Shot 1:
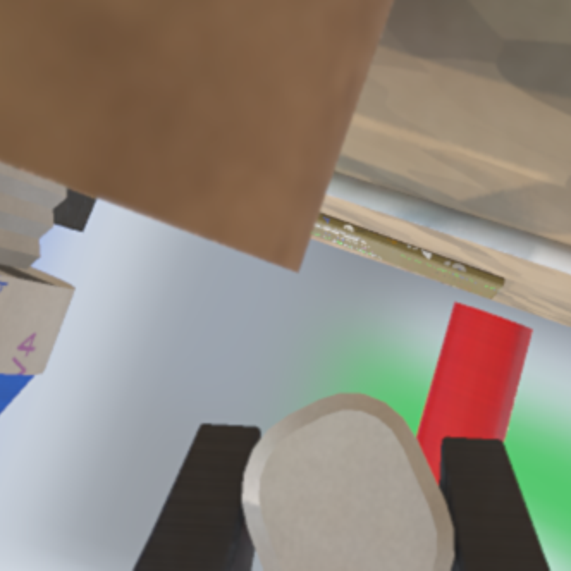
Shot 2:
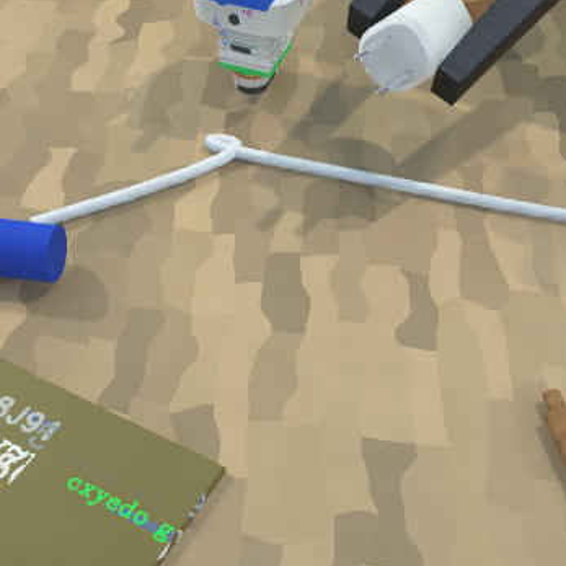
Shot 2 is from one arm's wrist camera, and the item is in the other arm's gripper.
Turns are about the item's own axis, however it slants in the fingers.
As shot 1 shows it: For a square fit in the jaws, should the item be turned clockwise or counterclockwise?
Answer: clockwise
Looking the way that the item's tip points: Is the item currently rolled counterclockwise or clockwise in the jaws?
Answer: counterclockwise
